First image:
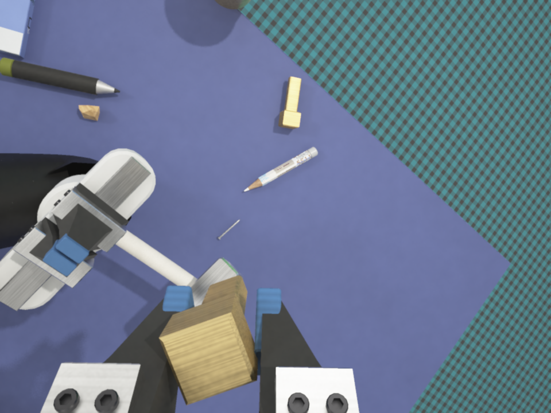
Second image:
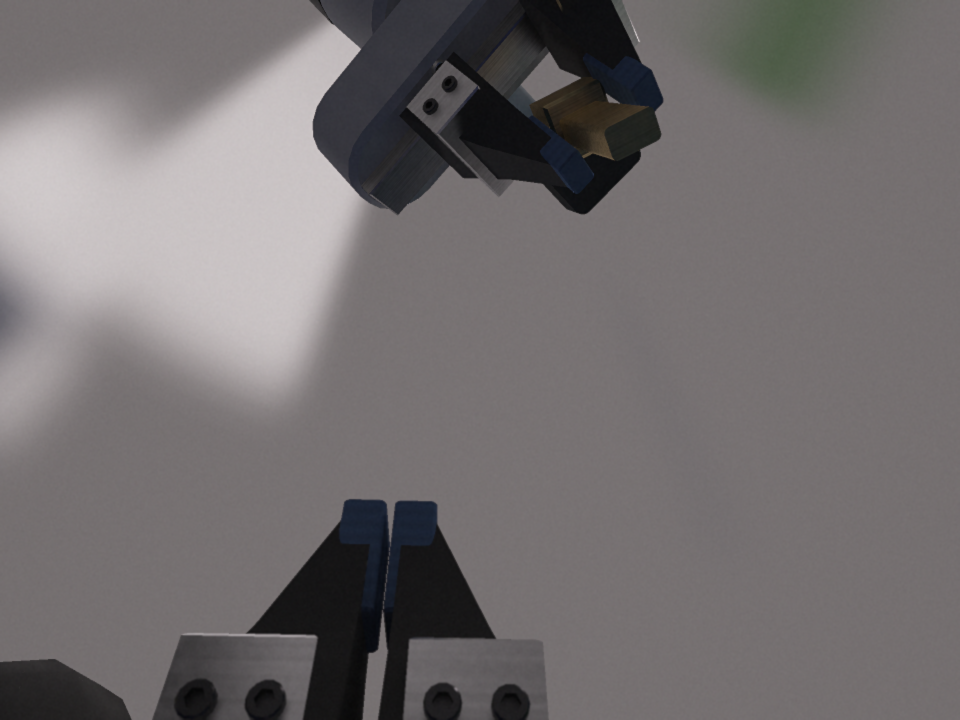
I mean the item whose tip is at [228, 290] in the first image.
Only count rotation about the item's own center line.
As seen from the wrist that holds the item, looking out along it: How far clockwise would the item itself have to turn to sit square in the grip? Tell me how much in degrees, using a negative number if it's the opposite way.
+22
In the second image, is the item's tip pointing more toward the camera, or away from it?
toward
